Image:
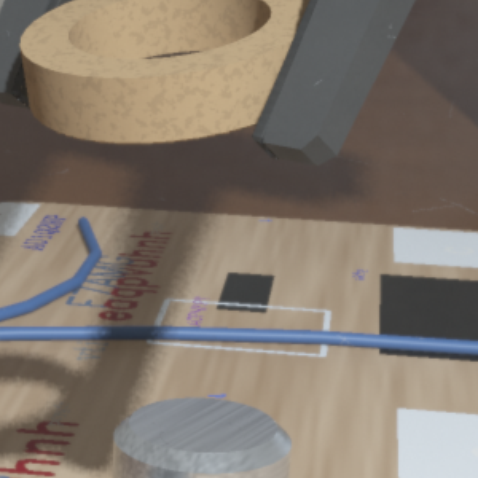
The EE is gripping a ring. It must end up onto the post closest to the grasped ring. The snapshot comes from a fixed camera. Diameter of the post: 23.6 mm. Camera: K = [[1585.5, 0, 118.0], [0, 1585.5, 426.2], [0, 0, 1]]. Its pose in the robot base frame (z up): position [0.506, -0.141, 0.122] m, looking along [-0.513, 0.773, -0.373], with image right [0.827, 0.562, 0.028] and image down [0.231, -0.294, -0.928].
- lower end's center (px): (176,86)
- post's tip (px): (203,424)
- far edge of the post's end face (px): (203,397)
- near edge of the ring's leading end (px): (176,142)
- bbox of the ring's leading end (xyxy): [30, 35, 324, 144]
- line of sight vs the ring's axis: 70°
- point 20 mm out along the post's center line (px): (210,278)
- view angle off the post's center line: 68°
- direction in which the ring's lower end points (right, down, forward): [0.13, 0.84, 0.53]
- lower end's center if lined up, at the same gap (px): (220,91)
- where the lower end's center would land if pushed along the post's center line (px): (162,414)
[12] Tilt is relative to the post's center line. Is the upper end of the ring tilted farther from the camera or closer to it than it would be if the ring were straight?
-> closer
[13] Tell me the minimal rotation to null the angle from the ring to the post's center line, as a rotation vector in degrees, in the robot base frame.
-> [-13, 2, 0]
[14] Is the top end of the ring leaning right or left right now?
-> Left
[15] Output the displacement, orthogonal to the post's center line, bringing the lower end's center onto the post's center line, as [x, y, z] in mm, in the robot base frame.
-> [6.0, 0.5, 0.0]
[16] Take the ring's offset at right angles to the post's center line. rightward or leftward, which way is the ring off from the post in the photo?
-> leftward
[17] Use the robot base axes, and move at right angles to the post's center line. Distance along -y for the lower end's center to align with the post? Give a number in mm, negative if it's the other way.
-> -0.5
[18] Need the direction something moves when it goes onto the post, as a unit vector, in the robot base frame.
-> [0.00, 0.00, -1.00]
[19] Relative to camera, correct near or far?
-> Near
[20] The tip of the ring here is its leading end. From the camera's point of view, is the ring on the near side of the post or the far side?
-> The far side.
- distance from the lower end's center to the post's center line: 6.0 mm
